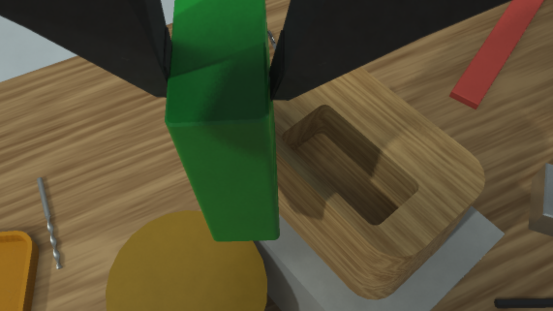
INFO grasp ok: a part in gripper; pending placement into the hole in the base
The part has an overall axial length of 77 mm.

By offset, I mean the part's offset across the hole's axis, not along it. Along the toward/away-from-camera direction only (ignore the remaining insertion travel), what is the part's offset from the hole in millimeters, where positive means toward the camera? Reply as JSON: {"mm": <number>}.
{"mm": 16}
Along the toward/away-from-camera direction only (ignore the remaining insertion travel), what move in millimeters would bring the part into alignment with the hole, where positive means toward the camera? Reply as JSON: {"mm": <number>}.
{"mm": -16}
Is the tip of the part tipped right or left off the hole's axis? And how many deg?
3° right
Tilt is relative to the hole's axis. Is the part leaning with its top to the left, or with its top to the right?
Top to the left
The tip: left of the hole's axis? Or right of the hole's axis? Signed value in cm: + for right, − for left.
-3.5
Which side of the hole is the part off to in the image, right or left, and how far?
Left, 35 mm
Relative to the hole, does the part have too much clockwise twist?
Yes.
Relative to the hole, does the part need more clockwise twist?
No.
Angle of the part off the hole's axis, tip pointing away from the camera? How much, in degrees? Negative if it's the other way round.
+4
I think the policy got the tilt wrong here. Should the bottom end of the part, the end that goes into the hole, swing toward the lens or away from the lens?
toward
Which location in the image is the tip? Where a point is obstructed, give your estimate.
(245, 177)
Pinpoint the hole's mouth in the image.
(347, 160)
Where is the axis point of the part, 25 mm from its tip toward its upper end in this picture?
(238, 143)
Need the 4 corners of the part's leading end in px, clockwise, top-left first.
(217, 123), (273, 120), (278, 238), (214, 240)
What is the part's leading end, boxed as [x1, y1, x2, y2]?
[214, 120, 278, 240]
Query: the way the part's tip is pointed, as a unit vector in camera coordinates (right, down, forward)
[0.11, 0.54, 0.83]
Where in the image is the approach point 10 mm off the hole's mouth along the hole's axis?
(351, 146)
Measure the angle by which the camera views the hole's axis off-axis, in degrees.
31
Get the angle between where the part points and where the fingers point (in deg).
20
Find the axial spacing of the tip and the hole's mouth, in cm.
0.6
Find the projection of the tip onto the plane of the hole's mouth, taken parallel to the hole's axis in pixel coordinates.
(245, 185)
